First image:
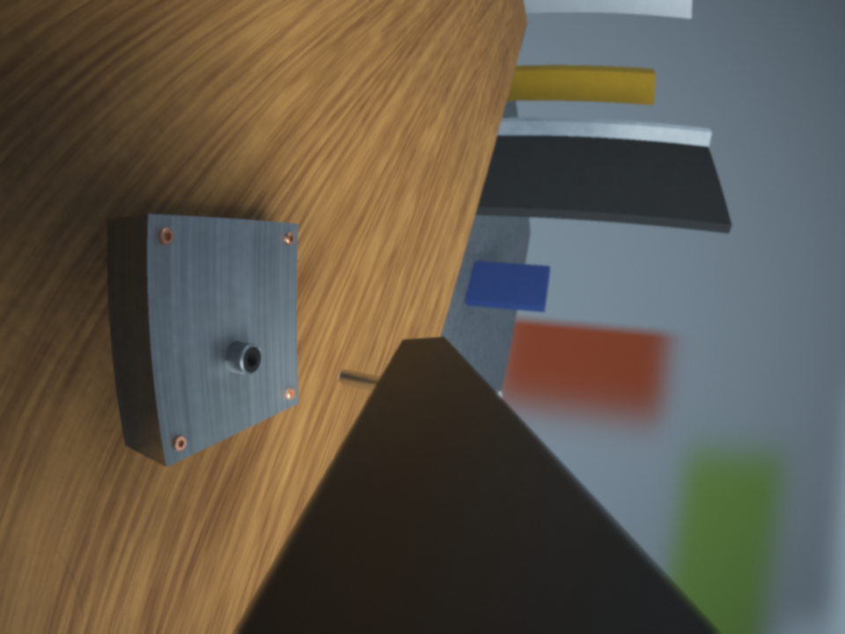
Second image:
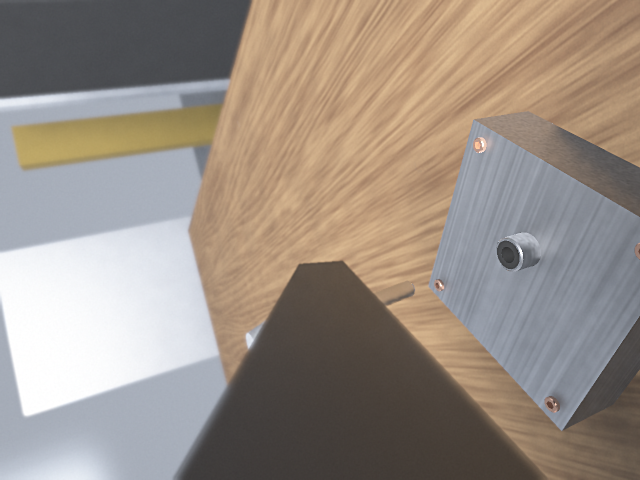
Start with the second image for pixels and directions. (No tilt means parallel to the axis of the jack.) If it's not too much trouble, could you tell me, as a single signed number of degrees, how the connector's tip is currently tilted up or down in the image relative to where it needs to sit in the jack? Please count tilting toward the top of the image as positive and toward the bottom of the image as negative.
+4°
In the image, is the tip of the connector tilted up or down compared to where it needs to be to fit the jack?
up
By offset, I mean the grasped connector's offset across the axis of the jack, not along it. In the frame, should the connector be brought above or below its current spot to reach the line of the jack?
Above
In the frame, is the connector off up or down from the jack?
down
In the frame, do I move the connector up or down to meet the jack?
up
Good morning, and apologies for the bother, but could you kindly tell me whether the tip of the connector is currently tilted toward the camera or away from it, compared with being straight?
Away
